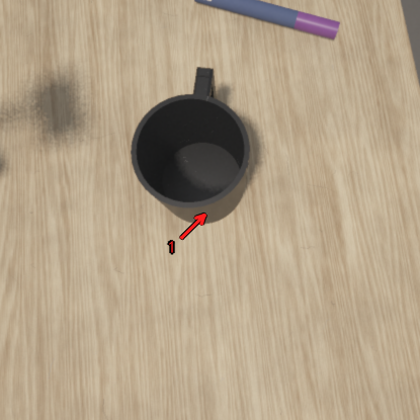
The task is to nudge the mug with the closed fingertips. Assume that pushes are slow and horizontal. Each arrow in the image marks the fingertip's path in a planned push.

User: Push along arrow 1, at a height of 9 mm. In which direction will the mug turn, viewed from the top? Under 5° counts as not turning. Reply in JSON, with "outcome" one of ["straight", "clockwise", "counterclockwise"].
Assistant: {"outcome": "counterclockwise"}
